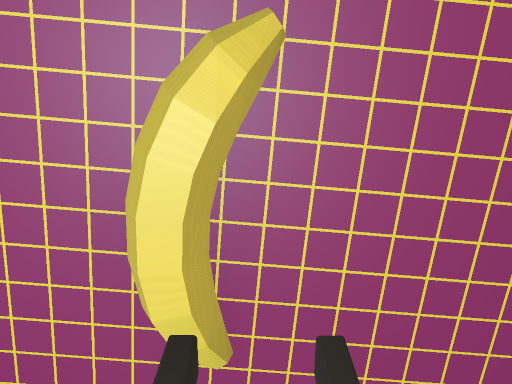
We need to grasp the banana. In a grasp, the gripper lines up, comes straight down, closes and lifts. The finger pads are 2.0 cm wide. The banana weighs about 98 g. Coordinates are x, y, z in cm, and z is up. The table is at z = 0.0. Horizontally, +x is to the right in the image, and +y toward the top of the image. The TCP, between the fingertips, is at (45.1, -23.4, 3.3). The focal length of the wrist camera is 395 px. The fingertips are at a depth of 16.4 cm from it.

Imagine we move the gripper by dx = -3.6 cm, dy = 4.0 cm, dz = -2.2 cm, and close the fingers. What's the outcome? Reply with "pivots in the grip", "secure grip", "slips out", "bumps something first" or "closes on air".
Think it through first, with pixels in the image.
Open fingertips: (120, 242) and (229, 242)
Their height above the table: 1.1 cm
Way in: clear.
The fingers overlap it by 2.0 cm from their tips.
Width at the pads: 3.5 cm
Once gripped, the pads press on it head-on.
Weight: about 98 g
Center of mass: (186, 209), 2.0 cm horizontally from the middle of where it's gripped
The pads can hold that.
Answer: secure grip
